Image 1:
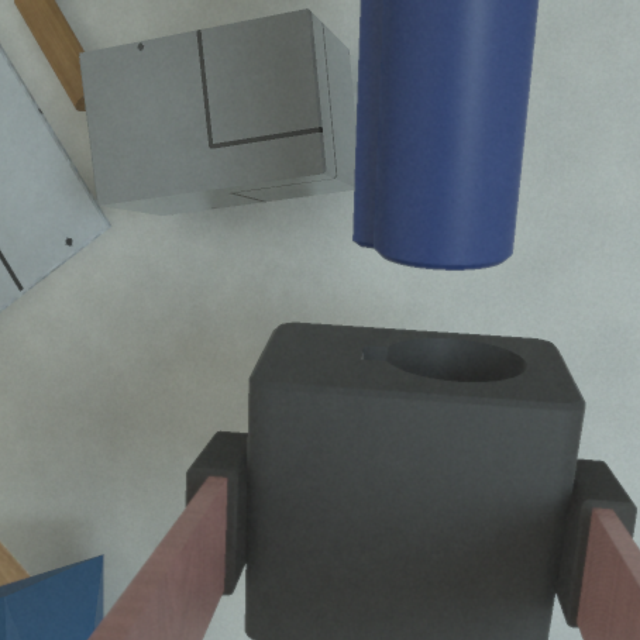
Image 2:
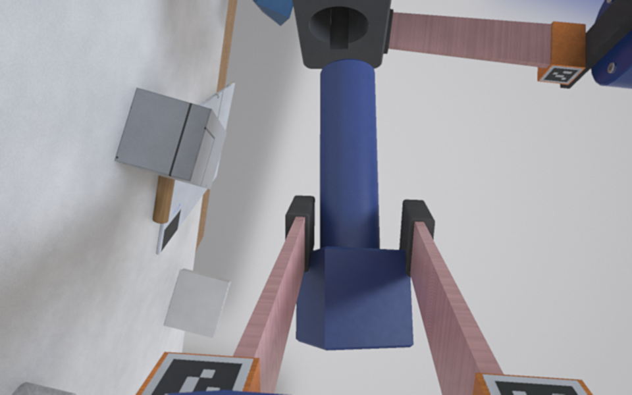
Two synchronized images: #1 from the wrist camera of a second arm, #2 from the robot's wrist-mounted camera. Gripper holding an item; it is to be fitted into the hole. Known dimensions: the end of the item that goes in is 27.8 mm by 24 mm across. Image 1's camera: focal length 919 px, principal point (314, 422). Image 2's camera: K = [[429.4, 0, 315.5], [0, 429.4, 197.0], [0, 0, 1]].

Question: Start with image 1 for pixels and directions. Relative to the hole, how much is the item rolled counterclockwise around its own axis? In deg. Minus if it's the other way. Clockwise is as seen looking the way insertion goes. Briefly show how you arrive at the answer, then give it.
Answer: Across its tip, its midline runs from (375, 246) to (513, 264)
Matched to the hole, that would run from (368, 252) to (516, 257)
So it's rolled about 23° clockwise
So: -23
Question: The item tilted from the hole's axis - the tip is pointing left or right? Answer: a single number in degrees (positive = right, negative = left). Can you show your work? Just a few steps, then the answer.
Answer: Tip at (442, 255)
30 mm back along its center line: (455, 69)
If it were straight, that would be at (459, 69)
The difference has a component of 3.9 px left
At about 6.28 px/mm, that's 3.9 / 6.28 = 0.6 mm
Its tail end leans asin(0.6 / 30) = 1° that way, so its tip points right
So: 1
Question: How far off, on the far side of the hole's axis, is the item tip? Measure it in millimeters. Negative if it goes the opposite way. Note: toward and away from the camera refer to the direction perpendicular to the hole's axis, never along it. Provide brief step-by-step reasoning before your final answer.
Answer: Image 1: tip at (442, 255), hole at (454, 358)
Image 2: tip at (347, 72), hole at (338, 26)
Let g be the gap along the axis, d the offset away from image 1's camera, and s the offset to the right in image 1
s ≈ -4.0 mm
In image 1 it looks 17.6 mm out along the axis: 0.96 g + 0.29 d = 17.6
In image 2 it looks 4.4 mm across the axis (right is positive): -1.0 d + 0.03 s = 4.4
Solving: g = 19.7 mm, d = -4.5 mm
So: -4.5
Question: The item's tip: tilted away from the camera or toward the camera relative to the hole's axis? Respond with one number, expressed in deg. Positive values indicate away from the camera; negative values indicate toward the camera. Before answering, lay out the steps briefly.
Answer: If it were straight, the item would be seen about 79° from end-on
It's seen about 77° from end-on
Its tail end leans 79 - 77 = 2° toward the camera, so its tip points away from the camera
So: 2
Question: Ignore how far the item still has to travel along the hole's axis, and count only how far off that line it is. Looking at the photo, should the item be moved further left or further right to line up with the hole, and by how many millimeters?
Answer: Further right, 4.0 mm
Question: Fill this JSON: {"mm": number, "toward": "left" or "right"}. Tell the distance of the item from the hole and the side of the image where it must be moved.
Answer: {"mm": 4.0, "toward": "right"}
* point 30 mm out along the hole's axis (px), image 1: (471, 193)
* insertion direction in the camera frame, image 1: [-0.04, 0.93, 0.37]
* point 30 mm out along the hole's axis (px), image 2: (336, 88)
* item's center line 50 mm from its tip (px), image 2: (348, 182)
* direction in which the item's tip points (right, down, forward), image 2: [0.00, -0.97, 0.23]
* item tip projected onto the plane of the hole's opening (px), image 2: (348, 32)
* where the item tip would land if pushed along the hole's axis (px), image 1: (431, 364)
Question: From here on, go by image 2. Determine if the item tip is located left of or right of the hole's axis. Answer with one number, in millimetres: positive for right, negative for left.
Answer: 4.3
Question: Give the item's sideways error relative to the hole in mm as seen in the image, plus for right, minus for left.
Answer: +4.3 mm
